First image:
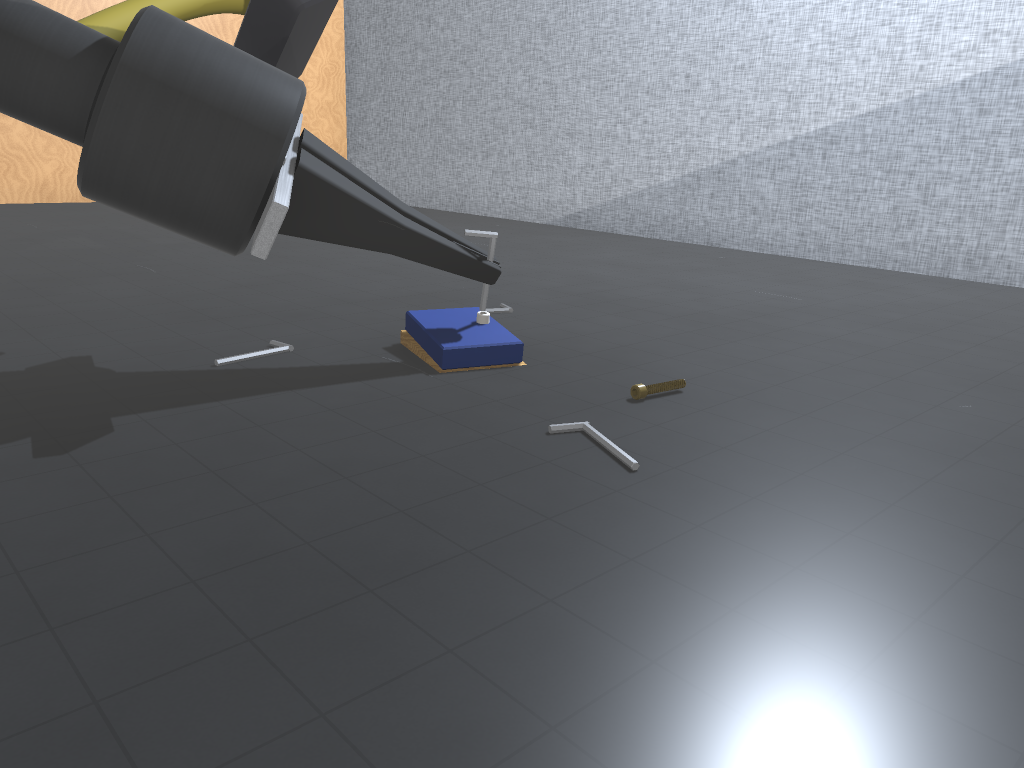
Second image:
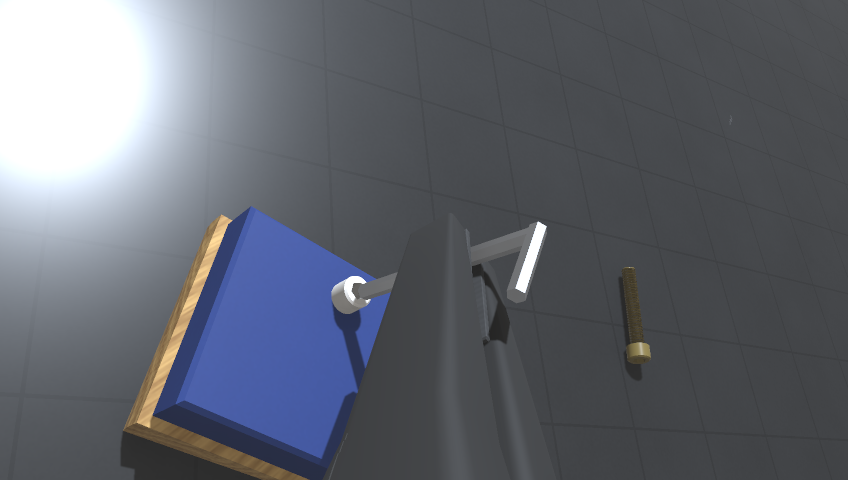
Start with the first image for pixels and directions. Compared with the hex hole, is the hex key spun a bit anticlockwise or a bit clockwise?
clockwise
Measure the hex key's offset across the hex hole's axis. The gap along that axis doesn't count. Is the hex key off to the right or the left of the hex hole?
It's off to the left.
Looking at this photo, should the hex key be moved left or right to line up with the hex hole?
It should be moved right.
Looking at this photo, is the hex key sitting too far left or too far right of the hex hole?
It's sitting too far left.
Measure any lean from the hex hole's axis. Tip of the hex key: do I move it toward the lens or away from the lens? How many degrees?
Toward the lens, 8.2°
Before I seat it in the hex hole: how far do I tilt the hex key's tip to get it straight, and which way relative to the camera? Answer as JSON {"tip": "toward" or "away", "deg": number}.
{"tip": "toward", "deg": 8.2}
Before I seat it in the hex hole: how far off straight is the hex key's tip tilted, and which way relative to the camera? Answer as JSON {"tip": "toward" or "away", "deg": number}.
{"tip": "away", "deg": 8.2}
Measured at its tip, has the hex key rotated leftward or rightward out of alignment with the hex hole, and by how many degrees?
Leftward, 3.9°
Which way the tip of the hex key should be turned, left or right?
It should be turned to the right.
